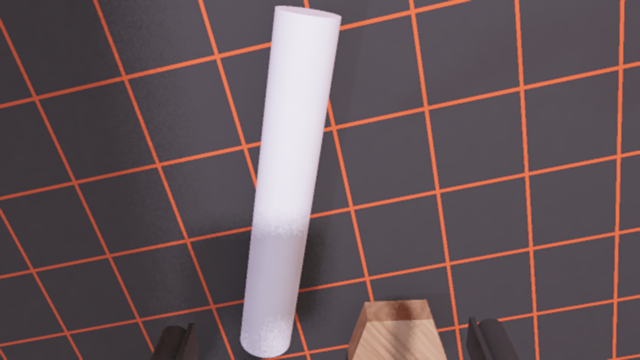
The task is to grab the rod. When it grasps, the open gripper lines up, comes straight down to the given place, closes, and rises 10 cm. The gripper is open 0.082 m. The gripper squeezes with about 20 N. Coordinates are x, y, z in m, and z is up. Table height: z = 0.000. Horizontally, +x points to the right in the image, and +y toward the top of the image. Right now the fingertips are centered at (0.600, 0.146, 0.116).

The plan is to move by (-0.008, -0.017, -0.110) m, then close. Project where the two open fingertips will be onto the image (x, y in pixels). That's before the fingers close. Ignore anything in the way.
(234, 216) and (391, 212)

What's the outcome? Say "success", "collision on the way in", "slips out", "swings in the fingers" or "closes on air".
success
